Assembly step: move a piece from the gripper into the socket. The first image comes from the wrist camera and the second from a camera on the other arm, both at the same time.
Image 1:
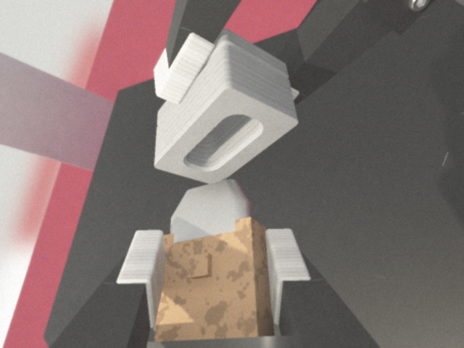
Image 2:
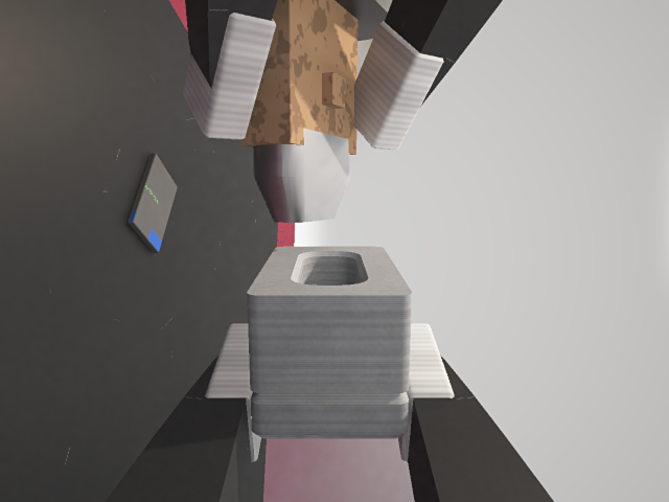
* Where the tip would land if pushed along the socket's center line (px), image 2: [306, 253]
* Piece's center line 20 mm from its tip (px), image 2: [305, 122]
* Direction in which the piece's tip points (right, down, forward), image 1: [-0.02, -0.88, 0.47]
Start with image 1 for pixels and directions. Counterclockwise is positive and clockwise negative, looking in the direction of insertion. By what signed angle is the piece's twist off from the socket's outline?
-26°
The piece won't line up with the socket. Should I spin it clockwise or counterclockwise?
Spin it 26° counterclockwise.
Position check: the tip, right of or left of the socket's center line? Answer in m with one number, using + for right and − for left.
-0.0031
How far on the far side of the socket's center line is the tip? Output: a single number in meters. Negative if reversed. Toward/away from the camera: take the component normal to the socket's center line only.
+0.0130
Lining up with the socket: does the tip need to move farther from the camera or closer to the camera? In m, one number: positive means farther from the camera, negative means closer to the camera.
-0.0130
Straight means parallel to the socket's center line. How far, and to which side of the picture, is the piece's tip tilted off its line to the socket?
2° to the right
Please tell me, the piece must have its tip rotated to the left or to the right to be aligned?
To the left.
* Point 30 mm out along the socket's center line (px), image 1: [226, 243]
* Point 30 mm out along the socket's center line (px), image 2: [329, 98]
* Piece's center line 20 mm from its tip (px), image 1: [212, 250]
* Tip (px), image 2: [305, 219]
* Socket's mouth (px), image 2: [329, 265]
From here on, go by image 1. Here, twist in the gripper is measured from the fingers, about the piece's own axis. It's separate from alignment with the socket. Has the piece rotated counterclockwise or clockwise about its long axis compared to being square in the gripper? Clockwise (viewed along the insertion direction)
Counterclockwise
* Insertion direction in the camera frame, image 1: [-0.06, -0.86, 0.51]
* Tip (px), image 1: [212, 188]
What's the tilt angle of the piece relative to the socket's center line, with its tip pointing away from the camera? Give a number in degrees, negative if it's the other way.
-2
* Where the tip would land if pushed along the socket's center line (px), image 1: [212, 169]
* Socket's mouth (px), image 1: [220, 146]
